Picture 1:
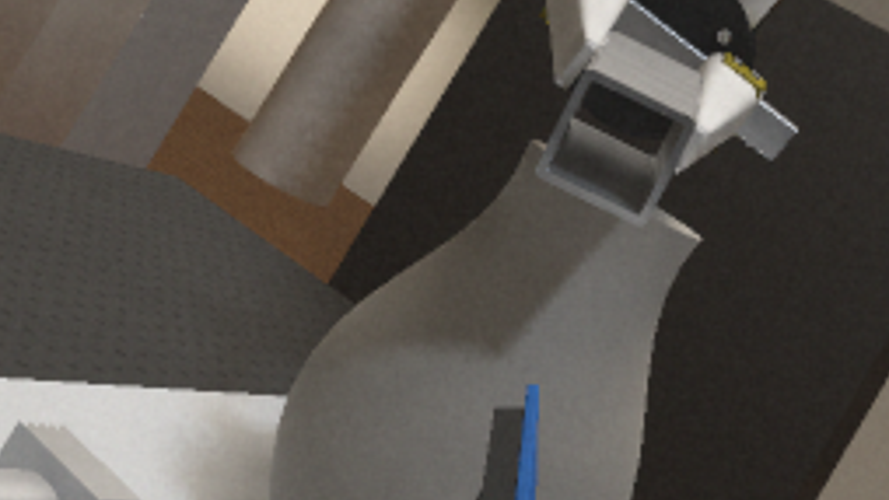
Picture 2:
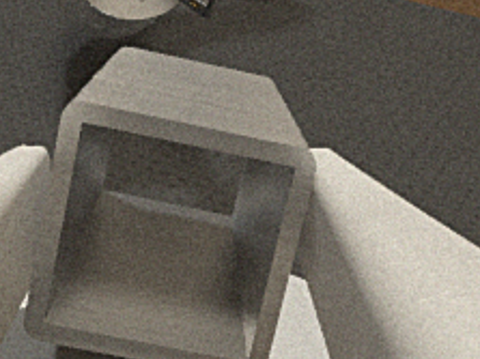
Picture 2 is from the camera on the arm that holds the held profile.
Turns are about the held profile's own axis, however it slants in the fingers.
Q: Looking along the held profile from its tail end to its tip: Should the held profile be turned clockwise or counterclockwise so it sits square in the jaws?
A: counterclockwise
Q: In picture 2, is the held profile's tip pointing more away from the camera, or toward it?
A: away
